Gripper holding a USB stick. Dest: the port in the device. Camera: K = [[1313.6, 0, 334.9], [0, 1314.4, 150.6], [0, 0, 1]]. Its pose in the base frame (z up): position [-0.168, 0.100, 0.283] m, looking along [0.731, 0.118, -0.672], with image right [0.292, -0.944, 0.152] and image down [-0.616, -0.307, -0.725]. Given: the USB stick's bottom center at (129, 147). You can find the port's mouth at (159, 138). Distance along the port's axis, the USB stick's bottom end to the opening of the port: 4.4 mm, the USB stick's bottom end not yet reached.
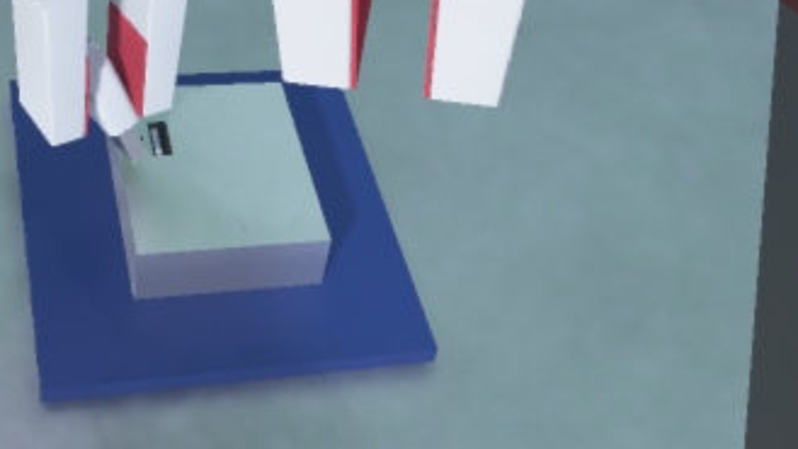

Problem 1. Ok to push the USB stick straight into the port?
No. Tilt the USB stick's back end 24° right, pivoting on its bottom. Twist it 21° clockwise, as seen from its back end. Shift the USB stick 7.1 mm right and 8.7 mm farther from the camera. Then push it straight in.

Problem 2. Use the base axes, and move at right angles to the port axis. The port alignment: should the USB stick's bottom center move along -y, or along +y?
-y

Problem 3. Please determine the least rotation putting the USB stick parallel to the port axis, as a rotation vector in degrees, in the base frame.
[22, 10, 0]

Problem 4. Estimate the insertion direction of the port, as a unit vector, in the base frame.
[0.00, 0.00, -1.00]

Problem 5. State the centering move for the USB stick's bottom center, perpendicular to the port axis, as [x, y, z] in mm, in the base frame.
[10.6, -3.7, 0.0]
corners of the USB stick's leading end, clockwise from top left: (111, 140), (126, 130), (148, 153), (133, 164)
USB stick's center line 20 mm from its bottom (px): (98, 89)
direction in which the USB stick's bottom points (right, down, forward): [0.26, 0.67, 0.69]
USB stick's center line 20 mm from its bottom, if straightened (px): (134, 84)
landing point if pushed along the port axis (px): (129, 160)
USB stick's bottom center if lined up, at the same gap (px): (161, 125)
